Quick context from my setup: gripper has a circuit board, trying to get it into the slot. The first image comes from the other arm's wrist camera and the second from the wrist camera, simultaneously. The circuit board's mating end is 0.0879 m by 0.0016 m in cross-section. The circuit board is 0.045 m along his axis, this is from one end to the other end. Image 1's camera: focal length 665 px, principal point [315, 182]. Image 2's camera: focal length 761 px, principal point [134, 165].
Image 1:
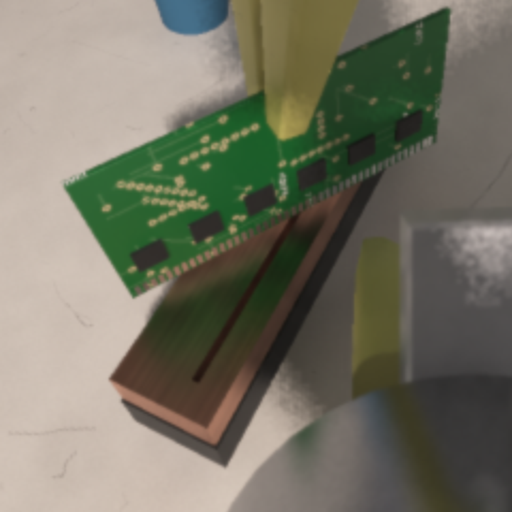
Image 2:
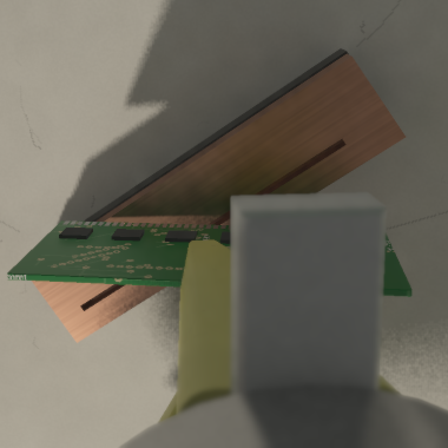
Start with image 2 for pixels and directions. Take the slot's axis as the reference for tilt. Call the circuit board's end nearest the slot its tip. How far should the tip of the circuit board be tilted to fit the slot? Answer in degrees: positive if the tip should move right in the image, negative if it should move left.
-2°
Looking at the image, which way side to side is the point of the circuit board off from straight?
Right
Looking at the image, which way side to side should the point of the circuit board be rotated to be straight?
Left
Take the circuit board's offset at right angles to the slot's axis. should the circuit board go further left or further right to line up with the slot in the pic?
further left
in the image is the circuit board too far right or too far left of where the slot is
too far right
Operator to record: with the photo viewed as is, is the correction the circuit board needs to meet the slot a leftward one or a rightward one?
Leftward
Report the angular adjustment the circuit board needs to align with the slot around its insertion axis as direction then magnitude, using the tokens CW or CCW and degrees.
CCW 34
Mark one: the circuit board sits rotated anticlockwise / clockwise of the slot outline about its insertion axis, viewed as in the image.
clockwise
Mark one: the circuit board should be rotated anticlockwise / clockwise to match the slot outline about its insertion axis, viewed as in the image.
anticlockwise
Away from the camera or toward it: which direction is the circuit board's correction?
Away from the camera.
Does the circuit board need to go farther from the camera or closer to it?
Farther from the camera, by 2.0 mm.
